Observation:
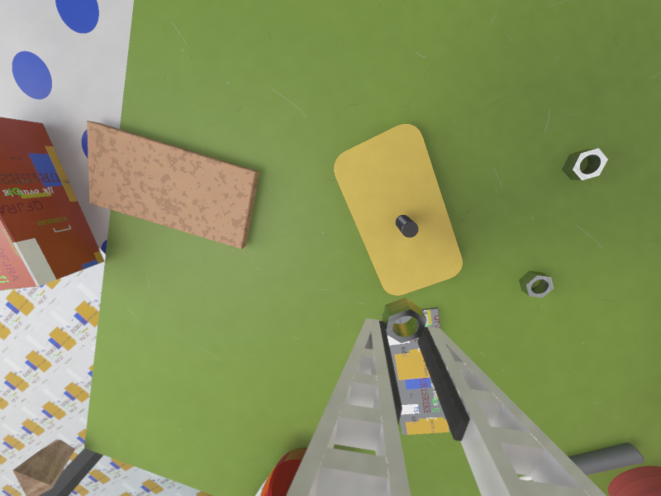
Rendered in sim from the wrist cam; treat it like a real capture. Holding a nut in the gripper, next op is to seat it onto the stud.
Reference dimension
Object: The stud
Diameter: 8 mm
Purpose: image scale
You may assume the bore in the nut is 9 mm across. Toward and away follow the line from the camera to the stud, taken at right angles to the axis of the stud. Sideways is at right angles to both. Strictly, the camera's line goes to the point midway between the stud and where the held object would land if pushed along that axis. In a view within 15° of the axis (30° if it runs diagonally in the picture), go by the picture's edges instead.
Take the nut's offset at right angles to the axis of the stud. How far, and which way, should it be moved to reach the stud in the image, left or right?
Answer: 19 mm right
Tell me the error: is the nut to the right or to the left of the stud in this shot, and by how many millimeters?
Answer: To the left, 19 millimeters
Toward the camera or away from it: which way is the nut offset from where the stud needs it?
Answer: Away
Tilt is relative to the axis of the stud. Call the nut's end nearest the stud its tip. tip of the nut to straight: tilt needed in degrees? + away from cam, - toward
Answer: +7°
